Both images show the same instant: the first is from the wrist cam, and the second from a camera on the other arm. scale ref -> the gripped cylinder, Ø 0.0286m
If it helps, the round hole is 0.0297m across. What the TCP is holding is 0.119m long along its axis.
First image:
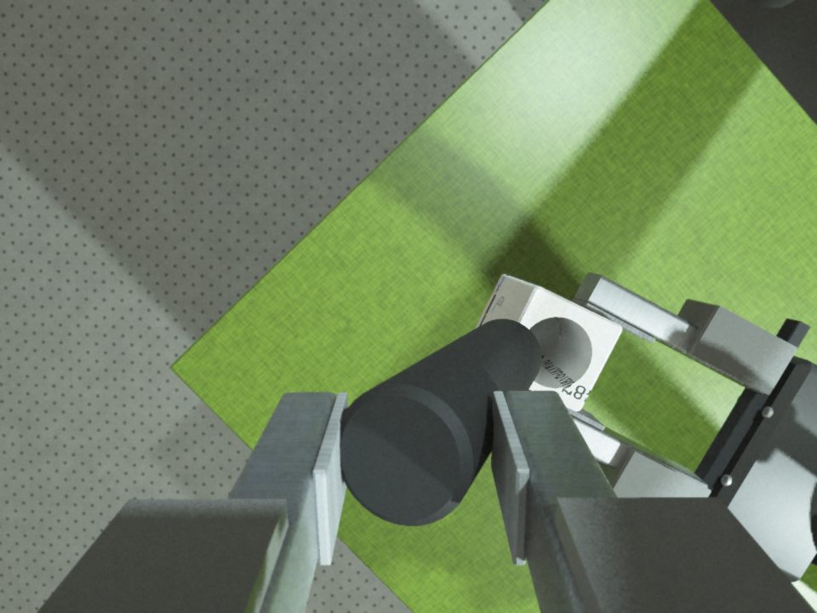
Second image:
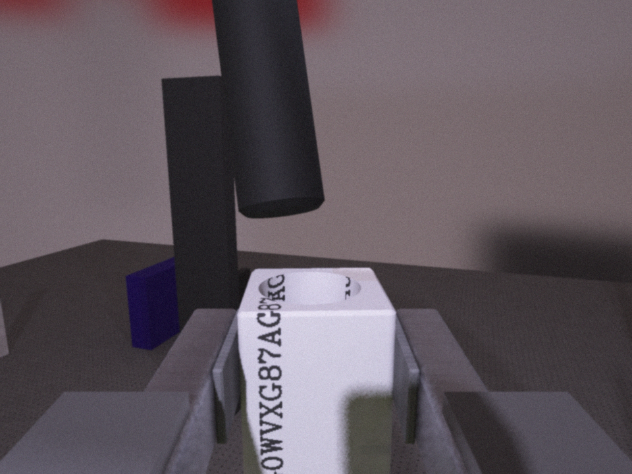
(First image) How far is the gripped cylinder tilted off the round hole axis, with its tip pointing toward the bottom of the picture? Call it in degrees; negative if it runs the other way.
0.5

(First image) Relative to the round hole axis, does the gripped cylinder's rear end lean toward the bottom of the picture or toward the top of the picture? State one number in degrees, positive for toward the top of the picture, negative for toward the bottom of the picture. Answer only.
0.5

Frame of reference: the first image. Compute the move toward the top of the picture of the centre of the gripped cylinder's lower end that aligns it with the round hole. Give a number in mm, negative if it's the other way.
-2.2

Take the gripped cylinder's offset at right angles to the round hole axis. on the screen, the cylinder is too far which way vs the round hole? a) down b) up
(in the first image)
b

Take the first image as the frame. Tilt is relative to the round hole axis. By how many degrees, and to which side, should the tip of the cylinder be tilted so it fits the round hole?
18.0° to the left

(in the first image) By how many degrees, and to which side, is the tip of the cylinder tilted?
18.0° to the right

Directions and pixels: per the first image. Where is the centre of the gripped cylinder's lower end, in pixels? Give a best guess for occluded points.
(504, 355)

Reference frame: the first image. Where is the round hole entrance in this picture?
(556, 352)

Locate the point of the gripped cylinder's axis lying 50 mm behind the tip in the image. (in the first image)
(475, 383)

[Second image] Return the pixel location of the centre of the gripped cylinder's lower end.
(282, 212)

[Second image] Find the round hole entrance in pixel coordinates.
(309, 286)

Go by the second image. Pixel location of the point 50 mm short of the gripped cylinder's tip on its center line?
(263, 65)

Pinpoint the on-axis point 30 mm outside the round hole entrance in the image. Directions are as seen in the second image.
(309, 182)

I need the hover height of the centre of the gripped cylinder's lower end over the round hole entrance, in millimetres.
18.3 mm

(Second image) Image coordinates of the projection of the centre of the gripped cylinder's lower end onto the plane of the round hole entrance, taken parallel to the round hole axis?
(283, 265)

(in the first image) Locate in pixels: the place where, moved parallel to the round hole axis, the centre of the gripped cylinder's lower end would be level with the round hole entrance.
(497, 347)

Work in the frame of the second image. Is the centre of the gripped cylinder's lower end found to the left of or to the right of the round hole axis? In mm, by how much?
Left, 8.0 mm
